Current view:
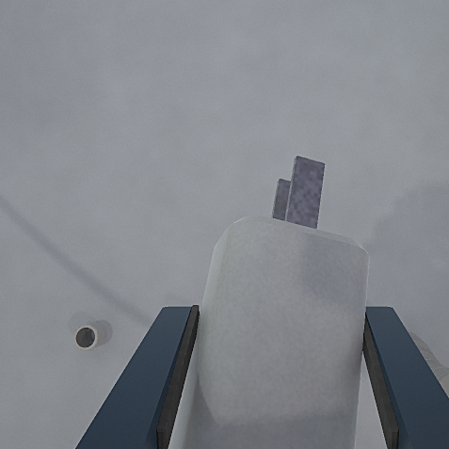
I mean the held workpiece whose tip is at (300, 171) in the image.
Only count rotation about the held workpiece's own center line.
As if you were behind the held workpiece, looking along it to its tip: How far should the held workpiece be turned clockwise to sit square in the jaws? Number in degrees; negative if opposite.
-16
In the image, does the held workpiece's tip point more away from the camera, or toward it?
away
